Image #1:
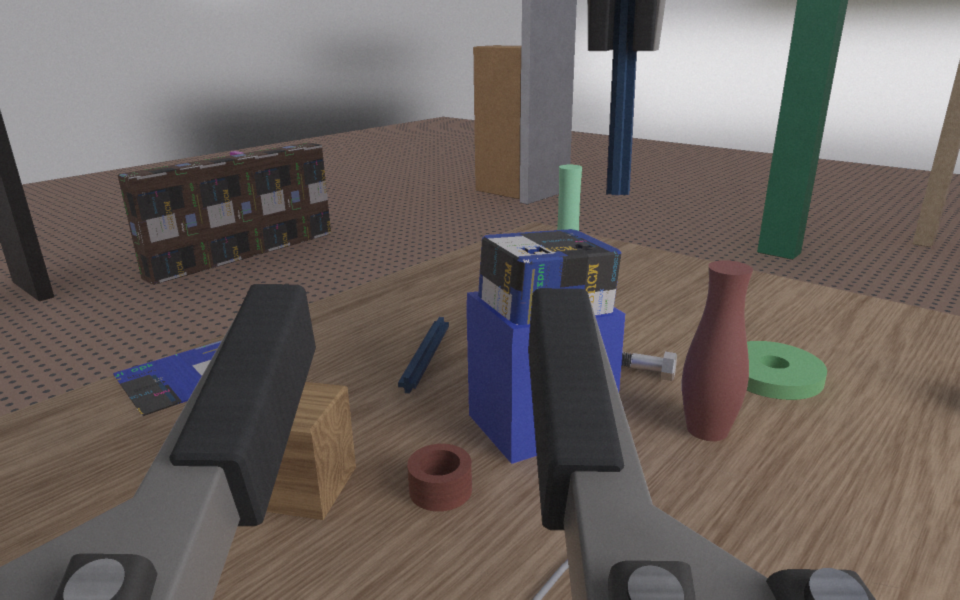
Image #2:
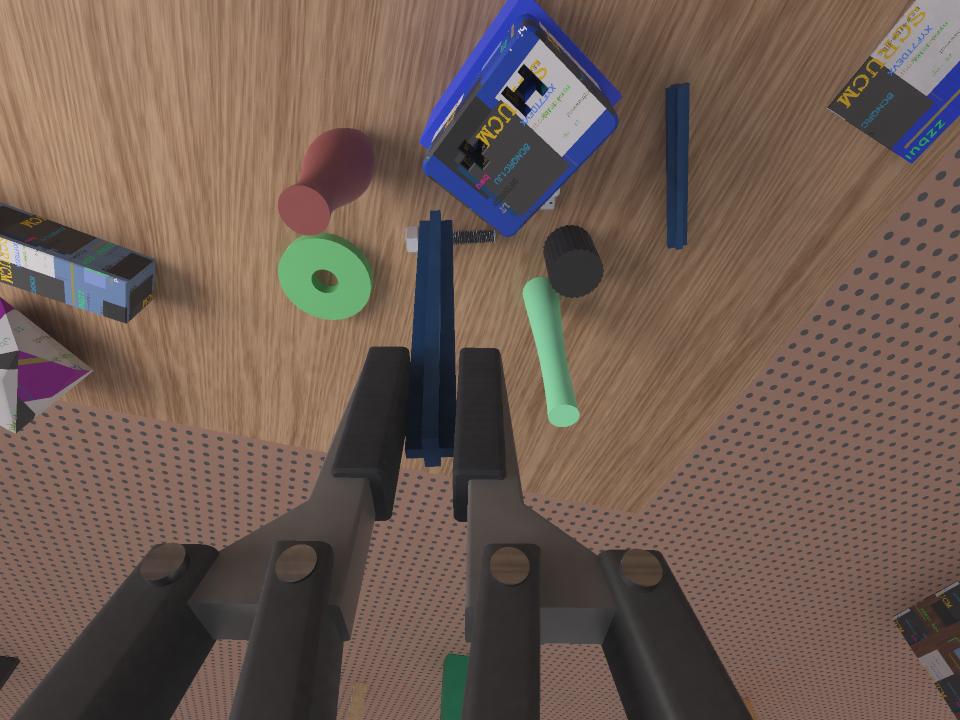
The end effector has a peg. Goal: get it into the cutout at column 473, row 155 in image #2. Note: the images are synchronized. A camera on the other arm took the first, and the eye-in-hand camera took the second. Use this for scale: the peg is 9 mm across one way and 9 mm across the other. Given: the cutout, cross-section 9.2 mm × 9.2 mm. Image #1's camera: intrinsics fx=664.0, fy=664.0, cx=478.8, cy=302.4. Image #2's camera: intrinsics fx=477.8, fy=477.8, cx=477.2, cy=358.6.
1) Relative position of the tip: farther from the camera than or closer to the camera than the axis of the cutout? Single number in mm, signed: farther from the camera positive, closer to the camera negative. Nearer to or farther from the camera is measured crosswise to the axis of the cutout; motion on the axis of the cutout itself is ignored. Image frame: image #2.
14.0
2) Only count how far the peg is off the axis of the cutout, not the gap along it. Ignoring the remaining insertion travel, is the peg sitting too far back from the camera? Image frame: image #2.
Yes.
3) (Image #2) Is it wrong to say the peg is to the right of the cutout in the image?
Yes
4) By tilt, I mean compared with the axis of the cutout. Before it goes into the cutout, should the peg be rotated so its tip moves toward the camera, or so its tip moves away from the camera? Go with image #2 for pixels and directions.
It should be rotated so its tip moves away from the camera.
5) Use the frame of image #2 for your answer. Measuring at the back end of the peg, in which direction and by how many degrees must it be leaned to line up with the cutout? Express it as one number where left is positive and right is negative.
+8°
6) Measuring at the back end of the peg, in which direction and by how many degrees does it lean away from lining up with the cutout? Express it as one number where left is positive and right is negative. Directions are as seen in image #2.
-8°
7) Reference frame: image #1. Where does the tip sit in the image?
(617, 194)
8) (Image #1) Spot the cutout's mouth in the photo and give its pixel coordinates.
(581, 246)
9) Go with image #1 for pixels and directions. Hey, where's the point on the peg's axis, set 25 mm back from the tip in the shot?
(620, 131)
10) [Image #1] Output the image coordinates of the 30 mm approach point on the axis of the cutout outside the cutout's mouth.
(590, 173)
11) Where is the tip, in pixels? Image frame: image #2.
(436, 224)
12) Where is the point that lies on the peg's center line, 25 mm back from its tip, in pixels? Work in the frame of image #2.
(435, 280)
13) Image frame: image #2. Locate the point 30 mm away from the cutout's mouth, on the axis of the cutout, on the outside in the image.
(465, 197)
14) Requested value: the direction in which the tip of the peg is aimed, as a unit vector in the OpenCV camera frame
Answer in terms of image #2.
[-0.05, -0.73, 0.68]
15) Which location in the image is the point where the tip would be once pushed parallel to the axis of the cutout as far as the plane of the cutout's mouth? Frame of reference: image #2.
(444, 194)
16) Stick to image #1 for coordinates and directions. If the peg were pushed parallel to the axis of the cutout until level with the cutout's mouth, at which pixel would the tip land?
(610, 243)
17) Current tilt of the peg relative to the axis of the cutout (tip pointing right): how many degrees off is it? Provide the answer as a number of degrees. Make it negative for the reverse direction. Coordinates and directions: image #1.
5
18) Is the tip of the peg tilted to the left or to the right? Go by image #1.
The tip is tilted to the right.
